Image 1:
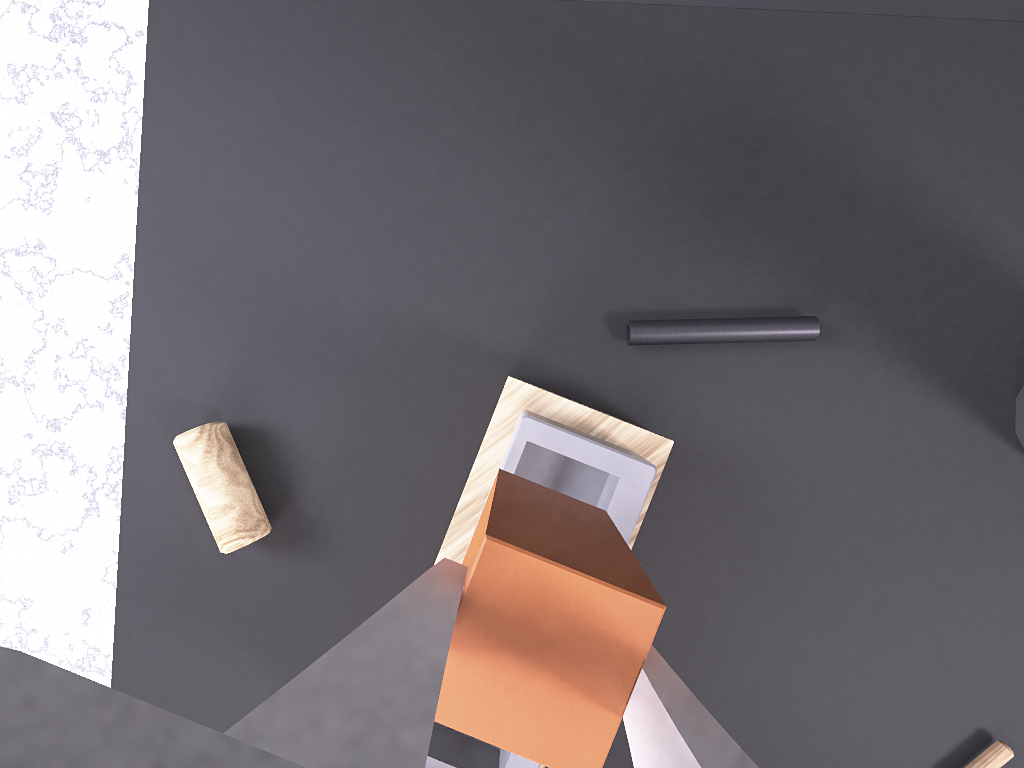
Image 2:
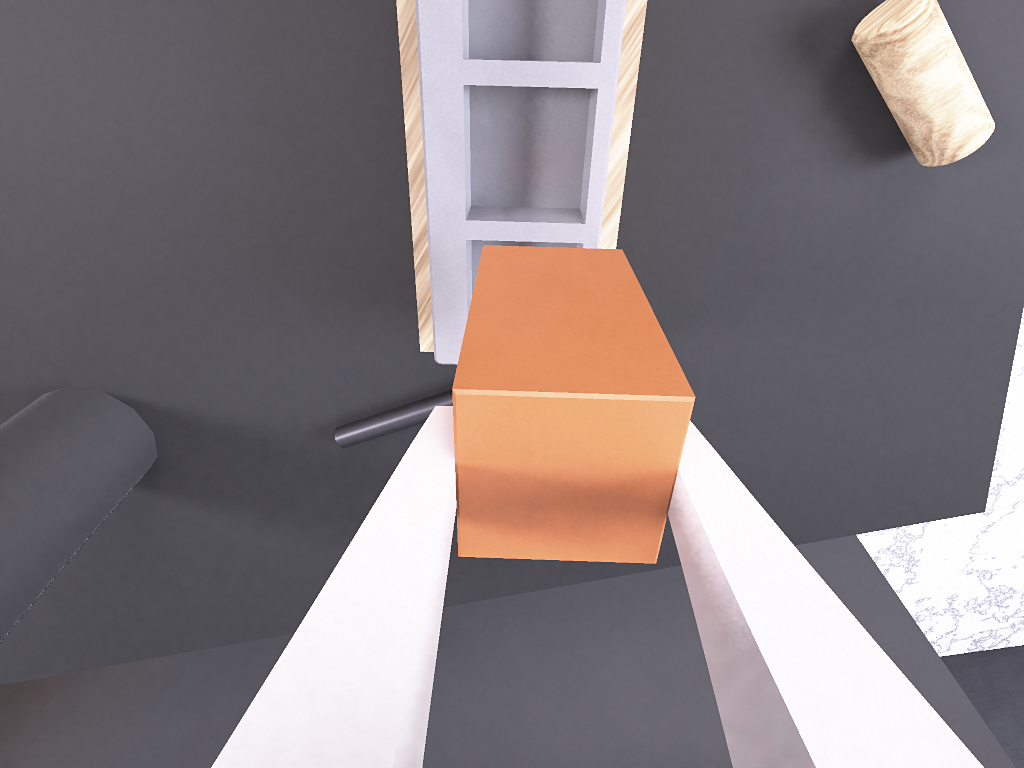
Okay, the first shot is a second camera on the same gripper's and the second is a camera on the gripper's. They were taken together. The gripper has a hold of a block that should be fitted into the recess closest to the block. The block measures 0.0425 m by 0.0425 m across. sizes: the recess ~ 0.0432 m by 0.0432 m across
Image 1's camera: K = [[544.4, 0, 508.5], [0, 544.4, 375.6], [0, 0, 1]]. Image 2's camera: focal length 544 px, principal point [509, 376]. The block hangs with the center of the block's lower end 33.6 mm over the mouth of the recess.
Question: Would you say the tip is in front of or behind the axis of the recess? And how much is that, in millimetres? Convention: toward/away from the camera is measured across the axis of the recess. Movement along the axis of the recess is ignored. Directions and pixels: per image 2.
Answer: 8.5 mm in front
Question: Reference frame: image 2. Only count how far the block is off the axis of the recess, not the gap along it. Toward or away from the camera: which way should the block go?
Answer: Away from the camera
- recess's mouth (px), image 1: [555, 505]
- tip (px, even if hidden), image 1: [531, 542]
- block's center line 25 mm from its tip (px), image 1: [533, 565]
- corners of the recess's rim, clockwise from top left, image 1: [526, 440], [620, 477], [583, 570], [490, 533]
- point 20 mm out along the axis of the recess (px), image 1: [558, 517]
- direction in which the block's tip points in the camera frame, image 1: [0.02, 0.00, 1.00]
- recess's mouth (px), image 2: [522, 296]
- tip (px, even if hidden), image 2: [548, 310]
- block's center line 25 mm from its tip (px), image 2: [551, 345]
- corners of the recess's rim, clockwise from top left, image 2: [466, 239], [583, 243], [573, 347], [467, 344]
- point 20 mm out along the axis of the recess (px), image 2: [522, 317]
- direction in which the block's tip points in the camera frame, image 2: [0.02, -0.51, 0.86]
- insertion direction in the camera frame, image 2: [0.02, -0.51, 0.86]
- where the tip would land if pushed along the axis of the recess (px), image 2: [545, 274]
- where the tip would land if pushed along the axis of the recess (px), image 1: [529, 518]
